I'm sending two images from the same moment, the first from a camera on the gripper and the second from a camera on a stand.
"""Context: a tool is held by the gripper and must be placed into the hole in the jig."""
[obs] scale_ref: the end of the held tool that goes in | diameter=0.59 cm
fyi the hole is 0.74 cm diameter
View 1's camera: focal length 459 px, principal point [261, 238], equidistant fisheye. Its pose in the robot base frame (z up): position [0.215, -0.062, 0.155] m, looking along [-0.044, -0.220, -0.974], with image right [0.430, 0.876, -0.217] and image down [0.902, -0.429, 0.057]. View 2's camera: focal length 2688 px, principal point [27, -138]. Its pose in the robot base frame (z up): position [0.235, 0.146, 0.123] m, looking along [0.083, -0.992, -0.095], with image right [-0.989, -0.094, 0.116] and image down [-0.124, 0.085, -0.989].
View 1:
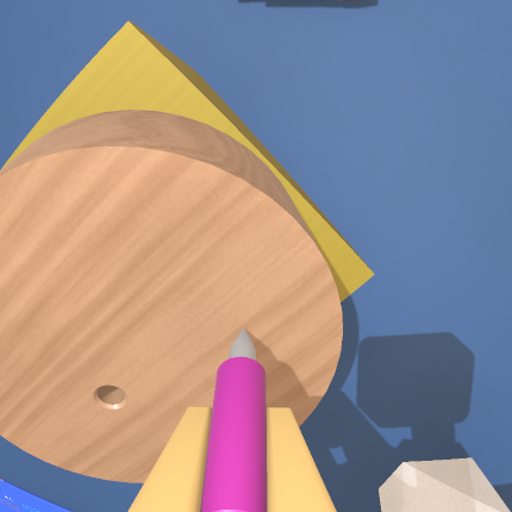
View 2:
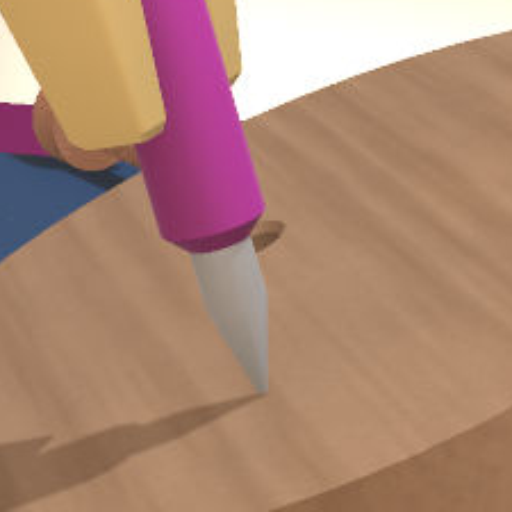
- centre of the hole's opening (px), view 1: [110, 397]
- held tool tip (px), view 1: [244, 330]
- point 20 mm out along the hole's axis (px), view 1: [102, 458]
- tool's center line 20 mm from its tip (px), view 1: [240, 386]
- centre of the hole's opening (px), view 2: [245, 242]
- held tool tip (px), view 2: [262, 391]
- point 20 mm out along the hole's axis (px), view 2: [170, 77]
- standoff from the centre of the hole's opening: 0.02 cm
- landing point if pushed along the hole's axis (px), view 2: [263, 393]
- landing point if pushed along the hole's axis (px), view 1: [243, 329]
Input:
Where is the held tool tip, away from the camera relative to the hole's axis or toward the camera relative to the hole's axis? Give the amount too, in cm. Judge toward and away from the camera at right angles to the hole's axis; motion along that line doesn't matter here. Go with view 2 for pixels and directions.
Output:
toward, 4.04 cm
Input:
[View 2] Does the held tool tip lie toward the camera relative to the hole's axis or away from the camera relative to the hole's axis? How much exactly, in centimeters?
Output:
toward, 4.04 cm
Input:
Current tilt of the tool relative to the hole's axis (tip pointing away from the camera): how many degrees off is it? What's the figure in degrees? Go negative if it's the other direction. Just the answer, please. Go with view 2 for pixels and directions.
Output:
-5
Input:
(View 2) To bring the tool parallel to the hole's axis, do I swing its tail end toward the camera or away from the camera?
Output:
toward
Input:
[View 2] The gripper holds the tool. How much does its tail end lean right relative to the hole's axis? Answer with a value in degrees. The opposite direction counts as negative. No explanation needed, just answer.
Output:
8
